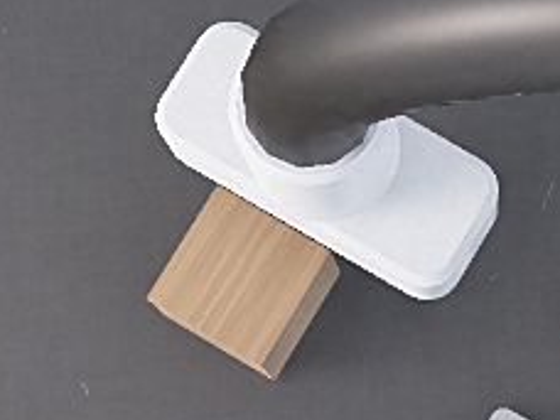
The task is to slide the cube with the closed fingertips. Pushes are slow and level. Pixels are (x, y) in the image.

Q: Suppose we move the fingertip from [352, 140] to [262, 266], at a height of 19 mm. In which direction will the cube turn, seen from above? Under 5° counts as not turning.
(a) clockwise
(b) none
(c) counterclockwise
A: b
